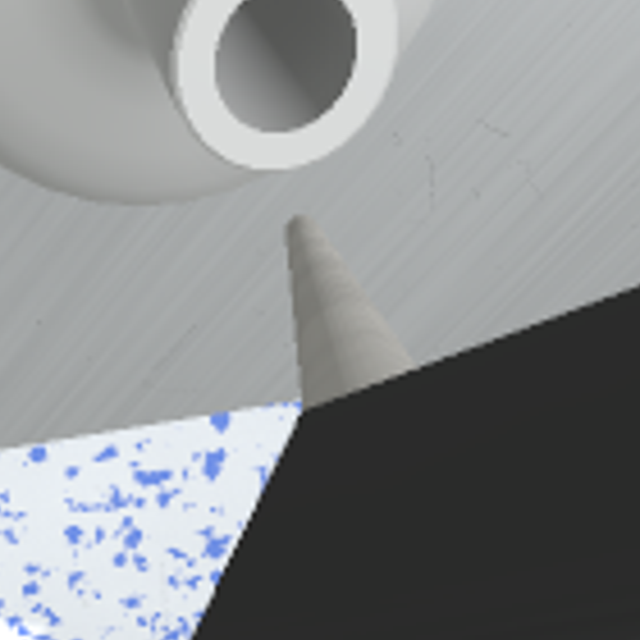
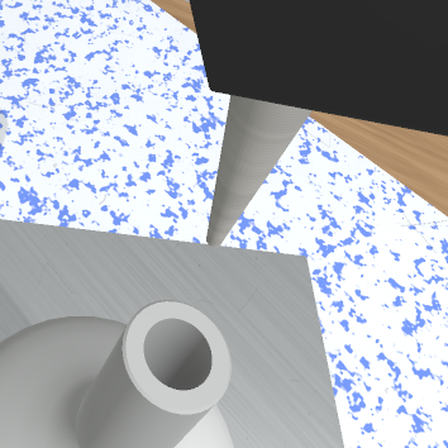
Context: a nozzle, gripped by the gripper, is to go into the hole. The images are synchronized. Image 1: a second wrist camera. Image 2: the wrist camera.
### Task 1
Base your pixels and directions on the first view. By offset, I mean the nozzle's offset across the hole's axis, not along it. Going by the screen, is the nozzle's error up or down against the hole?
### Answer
The error is down on the screen.

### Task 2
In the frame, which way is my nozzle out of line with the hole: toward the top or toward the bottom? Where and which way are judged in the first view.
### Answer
bottom

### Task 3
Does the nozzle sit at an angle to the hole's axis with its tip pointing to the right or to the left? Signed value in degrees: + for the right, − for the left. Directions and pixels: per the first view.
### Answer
1.4

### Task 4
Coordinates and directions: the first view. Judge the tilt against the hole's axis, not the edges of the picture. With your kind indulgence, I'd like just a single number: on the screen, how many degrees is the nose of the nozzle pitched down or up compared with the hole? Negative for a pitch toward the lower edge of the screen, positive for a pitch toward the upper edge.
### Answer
+6.2°
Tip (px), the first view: (301, 229)
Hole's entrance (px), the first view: (285, 58)
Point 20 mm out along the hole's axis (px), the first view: (354, 153)
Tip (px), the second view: (213, 240)
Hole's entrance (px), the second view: (178, 353)
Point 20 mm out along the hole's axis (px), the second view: (226, 288)
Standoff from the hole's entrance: 23.8 mm
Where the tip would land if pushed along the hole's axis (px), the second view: (159, 323)
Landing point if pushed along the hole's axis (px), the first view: (229, 105)

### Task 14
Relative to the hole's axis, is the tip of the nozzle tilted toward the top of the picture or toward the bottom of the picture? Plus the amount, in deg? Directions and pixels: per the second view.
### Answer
Down, 2.5°

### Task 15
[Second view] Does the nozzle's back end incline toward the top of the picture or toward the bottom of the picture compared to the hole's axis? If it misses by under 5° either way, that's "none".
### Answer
none
